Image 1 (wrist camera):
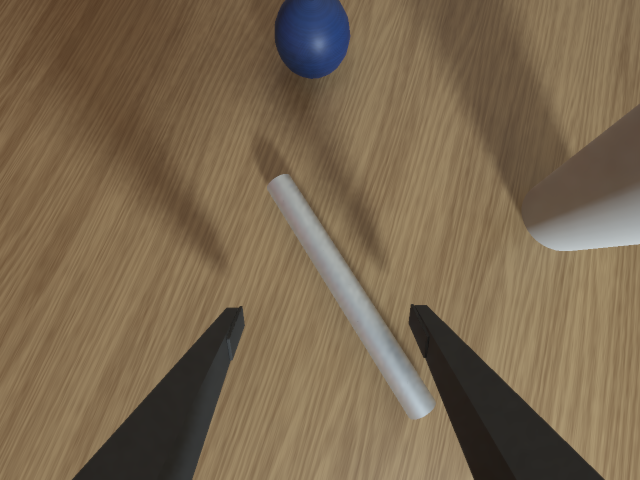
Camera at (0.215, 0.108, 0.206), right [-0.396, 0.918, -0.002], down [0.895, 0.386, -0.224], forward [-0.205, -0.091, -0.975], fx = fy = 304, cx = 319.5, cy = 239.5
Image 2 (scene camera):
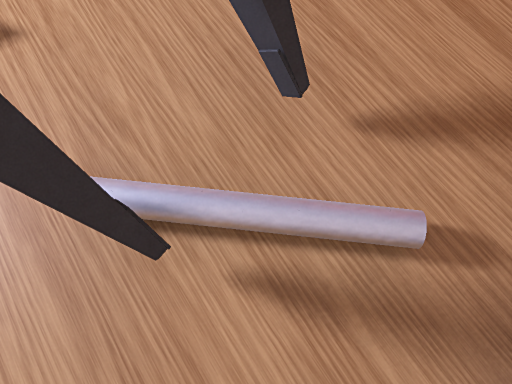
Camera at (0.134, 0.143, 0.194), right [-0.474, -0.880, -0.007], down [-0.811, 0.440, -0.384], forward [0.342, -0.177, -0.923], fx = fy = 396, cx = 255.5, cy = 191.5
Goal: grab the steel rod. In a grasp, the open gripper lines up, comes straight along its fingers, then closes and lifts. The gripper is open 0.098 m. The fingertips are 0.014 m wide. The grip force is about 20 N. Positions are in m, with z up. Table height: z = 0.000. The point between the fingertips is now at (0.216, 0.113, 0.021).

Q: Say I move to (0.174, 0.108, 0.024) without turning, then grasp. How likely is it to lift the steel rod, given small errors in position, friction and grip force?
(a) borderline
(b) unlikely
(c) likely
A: b

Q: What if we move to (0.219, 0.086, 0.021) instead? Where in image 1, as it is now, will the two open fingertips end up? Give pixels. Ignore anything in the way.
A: (202, 301) and (366, 299)

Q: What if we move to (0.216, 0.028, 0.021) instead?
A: (121, 259) and (279, 257)
